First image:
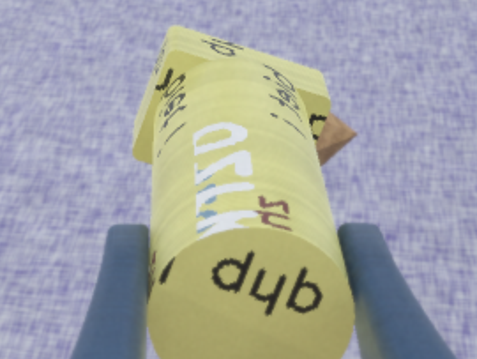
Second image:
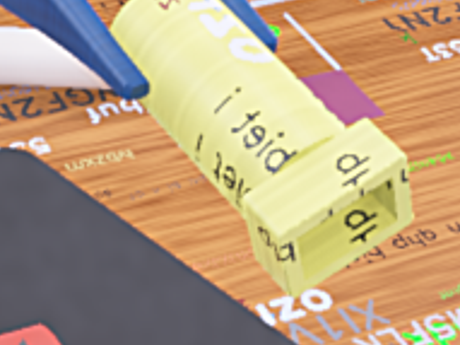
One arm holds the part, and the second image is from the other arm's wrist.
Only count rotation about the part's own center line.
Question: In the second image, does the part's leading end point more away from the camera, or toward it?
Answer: Toward
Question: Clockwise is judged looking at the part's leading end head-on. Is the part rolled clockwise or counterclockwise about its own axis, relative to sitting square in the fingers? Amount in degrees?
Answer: Counterclockwise, 19°
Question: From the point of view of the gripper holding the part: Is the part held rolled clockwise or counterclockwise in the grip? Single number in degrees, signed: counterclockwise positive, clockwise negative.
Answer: -19
